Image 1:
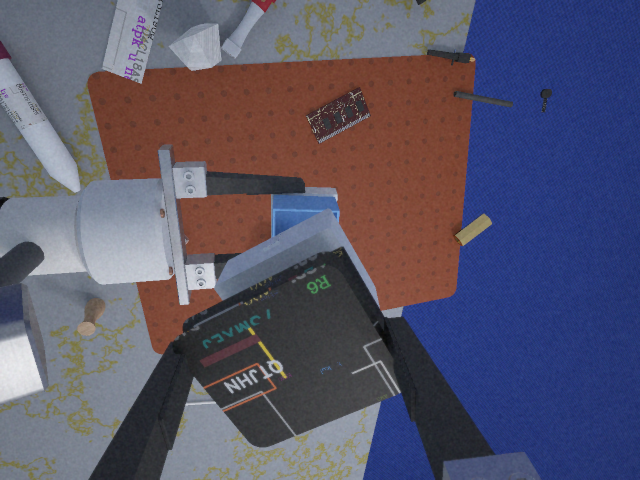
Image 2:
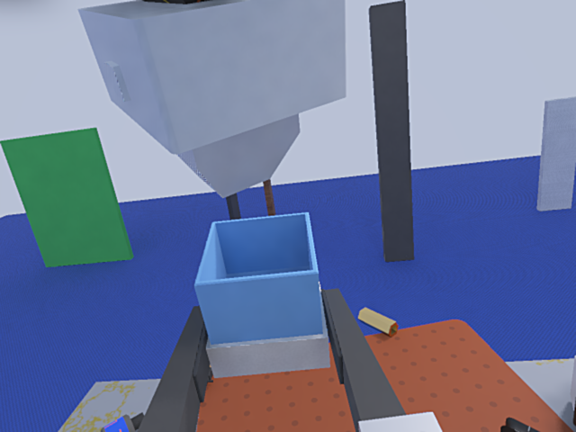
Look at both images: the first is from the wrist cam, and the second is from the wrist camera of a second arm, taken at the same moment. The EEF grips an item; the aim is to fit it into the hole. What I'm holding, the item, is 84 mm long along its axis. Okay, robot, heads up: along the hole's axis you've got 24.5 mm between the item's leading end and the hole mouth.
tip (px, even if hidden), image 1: (304, 253)
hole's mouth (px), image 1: (304, 240)
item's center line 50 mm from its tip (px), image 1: (298, 306)
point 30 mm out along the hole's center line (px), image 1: (307, 264)
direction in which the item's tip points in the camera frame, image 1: [0.02, -0.39, 0.92]
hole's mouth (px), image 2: (258, 243)
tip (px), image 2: (234, 178)
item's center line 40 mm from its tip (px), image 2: (204, 30)
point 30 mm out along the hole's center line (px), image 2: (243, 158)
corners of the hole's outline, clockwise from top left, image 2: (214, 223), (305, 213), (313, 270), (199, 281)
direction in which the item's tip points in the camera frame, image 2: [0.10, 0.82, 0.57]
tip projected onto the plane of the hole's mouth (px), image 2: (247, 246)
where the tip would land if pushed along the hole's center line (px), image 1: (303, 234)
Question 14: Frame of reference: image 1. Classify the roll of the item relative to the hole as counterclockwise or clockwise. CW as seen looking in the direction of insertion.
counterclockwise
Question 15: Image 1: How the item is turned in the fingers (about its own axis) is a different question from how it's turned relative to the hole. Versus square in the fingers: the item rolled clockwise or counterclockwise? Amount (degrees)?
counterclockwise, 24.6 degrees
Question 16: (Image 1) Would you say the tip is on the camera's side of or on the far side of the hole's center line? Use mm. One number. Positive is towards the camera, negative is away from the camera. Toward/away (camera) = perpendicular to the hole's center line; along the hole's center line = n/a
3.7
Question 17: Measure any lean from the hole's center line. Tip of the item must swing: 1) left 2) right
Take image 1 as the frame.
1
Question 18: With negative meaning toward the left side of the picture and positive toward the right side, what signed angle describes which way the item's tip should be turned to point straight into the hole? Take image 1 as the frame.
-5.0°
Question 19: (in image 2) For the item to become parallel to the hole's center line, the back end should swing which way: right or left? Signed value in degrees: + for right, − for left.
0.7
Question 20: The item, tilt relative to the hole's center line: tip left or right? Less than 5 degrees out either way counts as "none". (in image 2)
none
